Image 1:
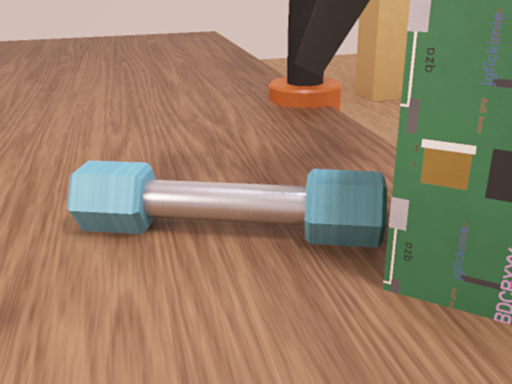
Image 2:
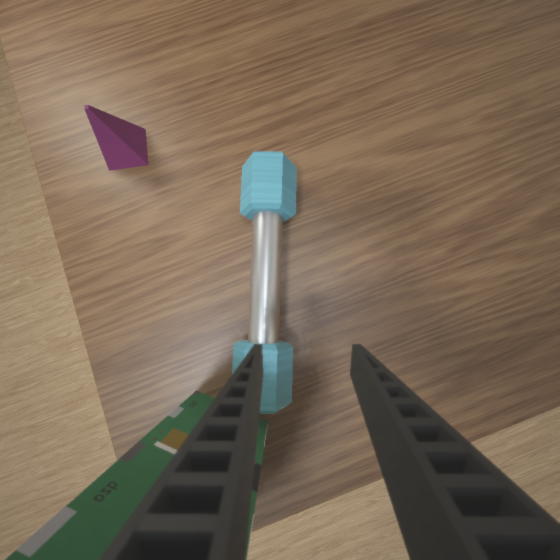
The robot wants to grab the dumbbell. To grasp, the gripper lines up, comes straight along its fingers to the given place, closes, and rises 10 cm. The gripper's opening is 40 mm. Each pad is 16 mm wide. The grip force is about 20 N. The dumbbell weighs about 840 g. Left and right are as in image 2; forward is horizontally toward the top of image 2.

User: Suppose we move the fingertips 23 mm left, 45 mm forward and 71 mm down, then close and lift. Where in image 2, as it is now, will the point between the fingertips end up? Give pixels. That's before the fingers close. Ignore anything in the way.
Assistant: (266, 280)

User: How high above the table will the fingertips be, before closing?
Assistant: 31 mm

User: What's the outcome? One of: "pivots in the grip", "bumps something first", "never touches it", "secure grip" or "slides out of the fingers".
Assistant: slides out of the fingers
